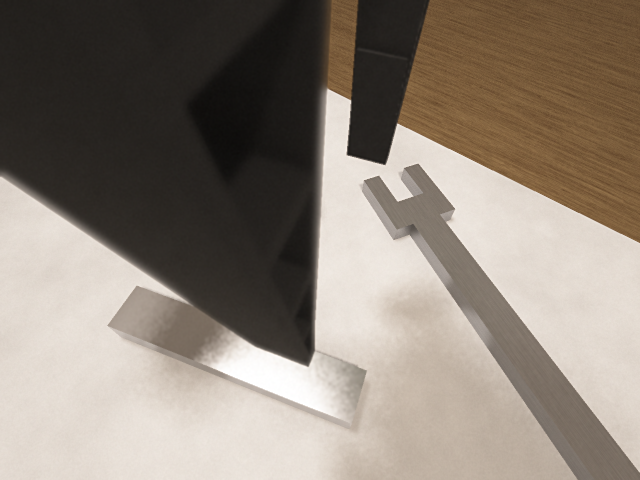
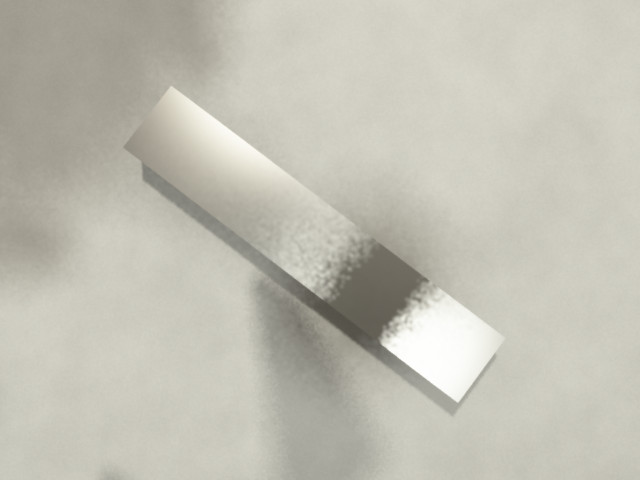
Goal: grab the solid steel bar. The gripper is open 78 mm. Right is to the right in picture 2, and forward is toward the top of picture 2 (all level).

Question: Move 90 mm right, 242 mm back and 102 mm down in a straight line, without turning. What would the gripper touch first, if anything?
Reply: Nothing
